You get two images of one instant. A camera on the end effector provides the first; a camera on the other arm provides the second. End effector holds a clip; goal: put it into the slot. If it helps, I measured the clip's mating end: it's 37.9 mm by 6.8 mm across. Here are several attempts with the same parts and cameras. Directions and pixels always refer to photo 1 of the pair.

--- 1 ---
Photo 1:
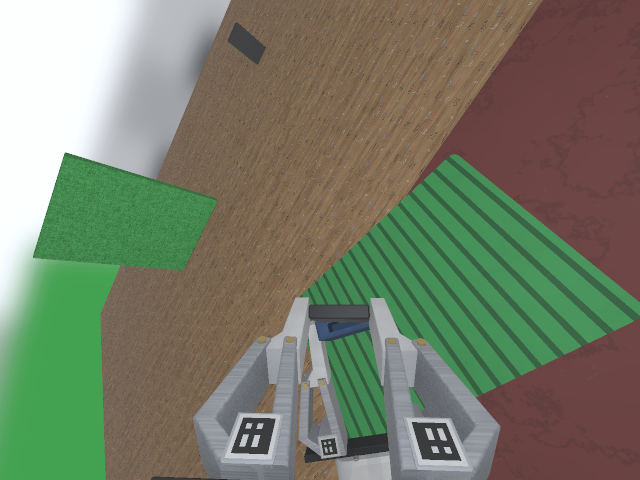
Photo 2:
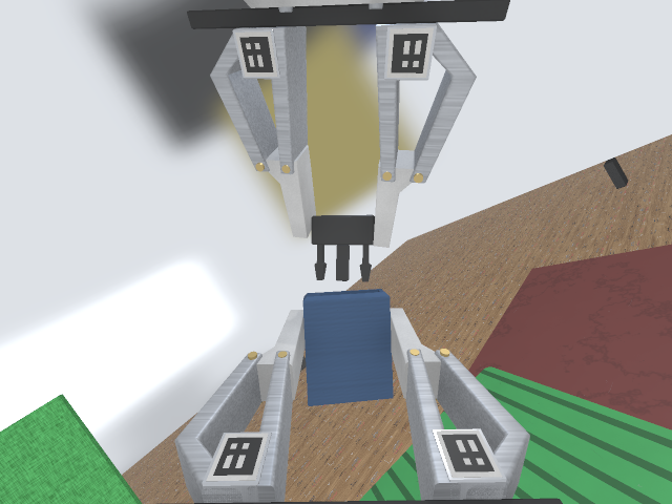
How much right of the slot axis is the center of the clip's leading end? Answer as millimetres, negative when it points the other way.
-5
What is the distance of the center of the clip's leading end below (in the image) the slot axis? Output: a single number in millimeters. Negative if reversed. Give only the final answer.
-2
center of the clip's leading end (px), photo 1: [343, 318]
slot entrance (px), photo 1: [350, 321]

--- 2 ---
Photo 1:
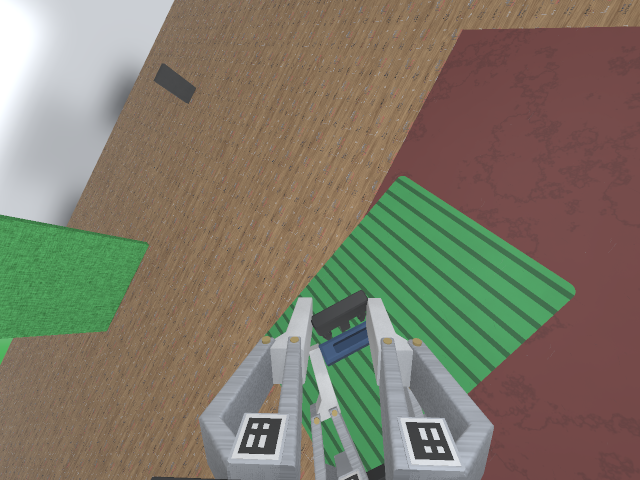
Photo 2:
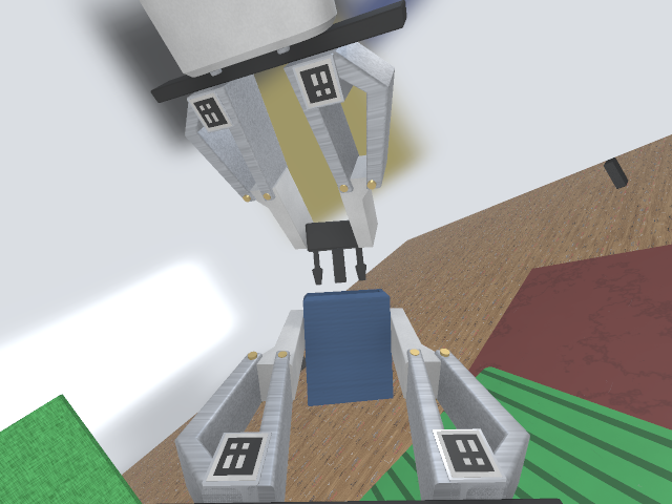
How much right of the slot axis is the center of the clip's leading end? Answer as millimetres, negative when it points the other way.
-9
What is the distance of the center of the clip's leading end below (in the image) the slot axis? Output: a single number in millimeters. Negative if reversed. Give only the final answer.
-8
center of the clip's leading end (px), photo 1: [344, 326]
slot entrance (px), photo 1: [355, 337]

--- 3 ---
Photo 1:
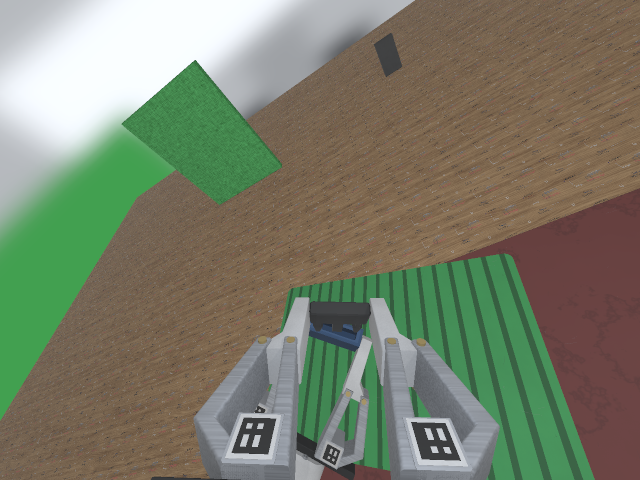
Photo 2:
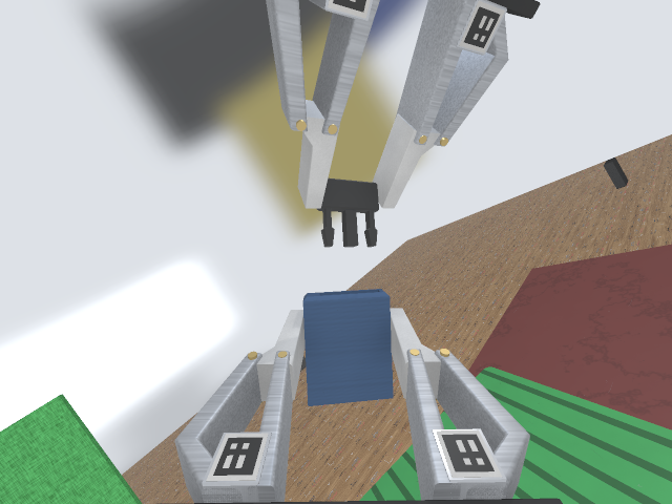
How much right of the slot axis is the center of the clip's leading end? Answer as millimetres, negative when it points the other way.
1
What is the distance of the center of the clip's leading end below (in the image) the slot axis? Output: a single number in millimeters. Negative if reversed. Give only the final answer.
3
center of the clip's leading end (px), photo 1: [336, 327]
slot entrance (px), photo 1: [335, 329]

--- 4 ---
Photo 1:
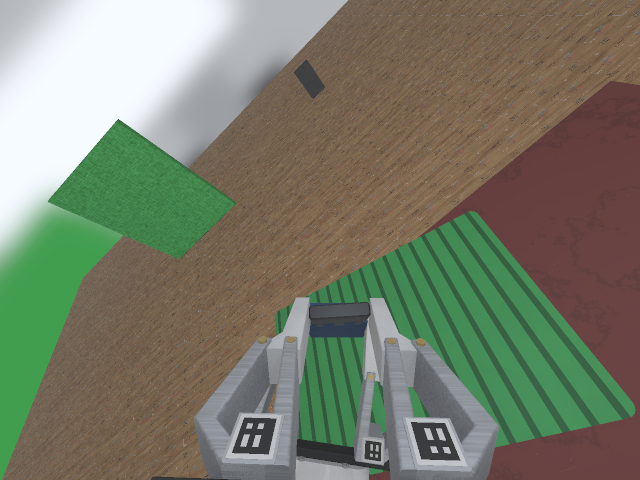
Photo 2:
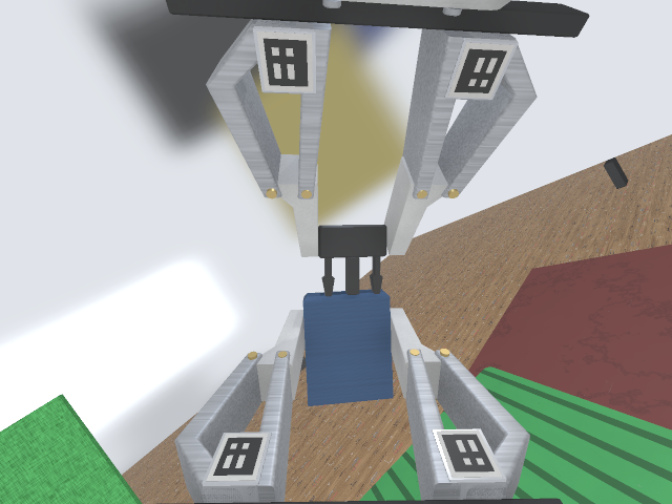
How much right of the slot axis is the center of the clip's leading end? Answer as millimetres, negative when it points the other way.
1
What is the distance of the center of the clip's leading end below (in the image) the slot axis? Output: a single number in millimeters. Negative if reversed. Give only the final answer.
8
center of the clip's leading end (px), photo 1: [338, 321]
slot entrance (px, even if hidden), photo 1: [337, 312]

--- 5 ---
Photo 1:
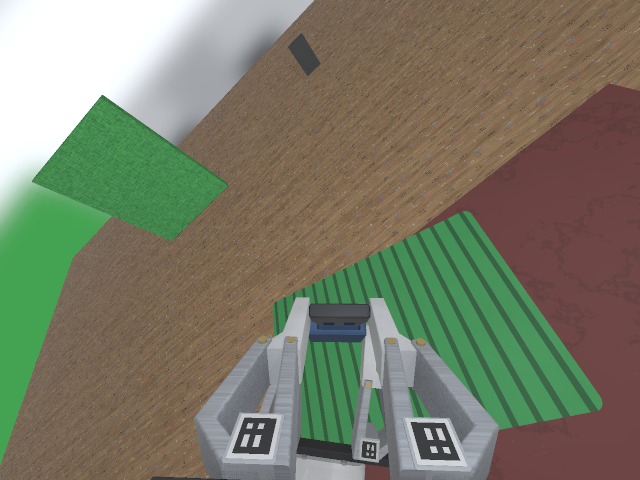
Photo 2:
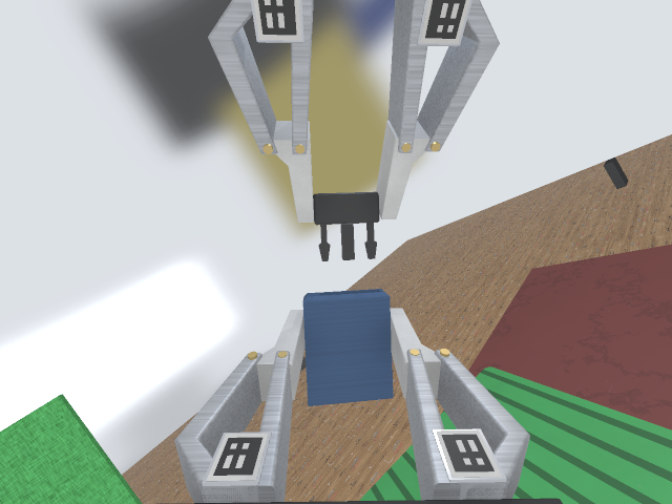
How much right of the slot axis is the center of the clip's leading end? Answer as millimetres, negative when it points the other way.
0
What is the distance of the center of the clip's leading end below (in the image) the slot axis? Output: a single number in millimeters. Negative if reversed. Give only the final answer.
0
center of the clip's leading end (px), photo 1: [338, 321]
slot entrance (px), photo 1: [338, 325]

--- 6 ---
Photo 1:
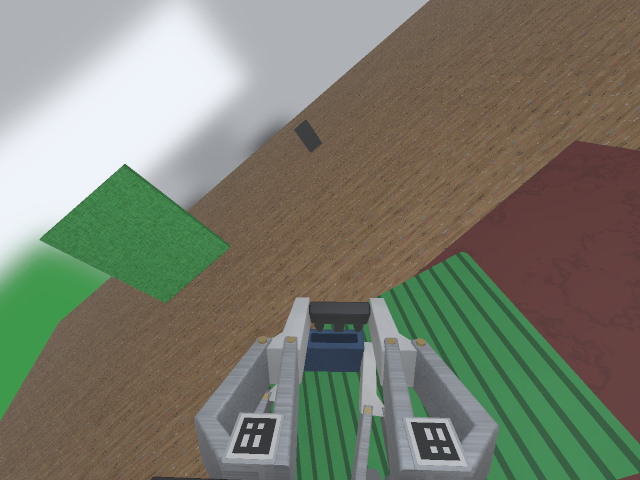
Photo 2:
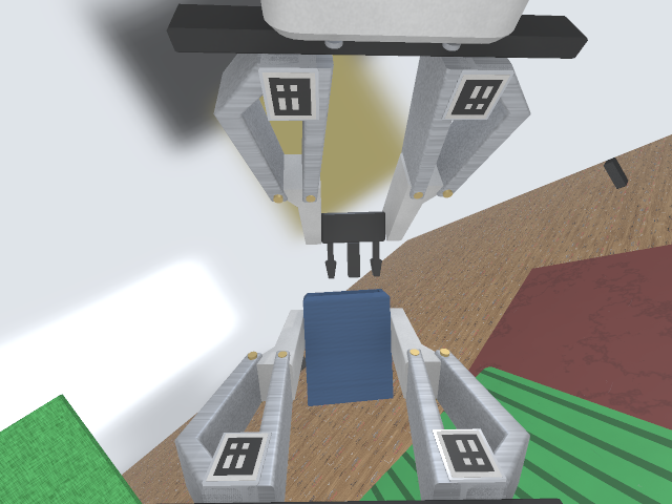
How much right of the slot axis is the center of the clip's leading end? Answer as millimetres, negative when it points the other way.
4
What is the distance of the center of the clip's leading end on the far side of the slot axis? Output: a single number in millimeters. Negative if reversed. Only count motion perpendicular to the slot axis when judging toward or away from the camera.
5
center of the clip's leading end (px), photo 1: [338, 327]
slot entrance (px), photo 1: [334, 338]
